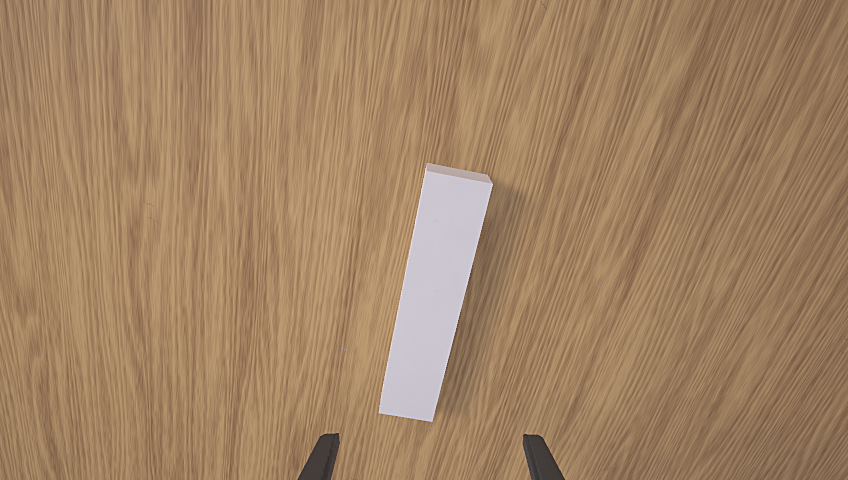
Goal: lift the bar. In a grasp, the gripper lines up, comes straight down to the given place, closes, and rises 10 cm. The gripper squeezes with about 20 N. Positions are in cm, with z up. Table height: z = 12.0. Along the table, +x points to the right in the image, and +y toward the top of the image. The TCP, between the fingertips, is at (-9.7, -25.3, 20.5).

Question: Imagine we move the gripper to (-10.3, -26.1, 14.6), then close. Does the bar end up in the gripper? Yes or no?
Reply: No

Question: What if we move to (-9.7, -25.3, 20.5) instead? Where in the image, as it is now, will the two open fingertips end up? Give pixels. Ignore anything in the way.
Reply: (339, 438) and (522, 438)

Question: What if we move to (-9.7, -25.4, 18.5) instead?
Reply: (349, 399) and (512, 400)

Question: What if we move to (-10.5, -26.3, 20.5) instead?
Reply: (320, 457) and (499, 457)

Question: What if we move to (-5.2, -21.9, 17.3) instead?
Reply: (461, 309) and (626, 309)

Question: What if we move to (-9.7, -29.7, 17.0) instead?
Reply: (360, 452) and (500, 453)

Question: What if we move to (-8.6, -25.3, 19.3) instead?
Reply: (375, 413) and (546, 414)
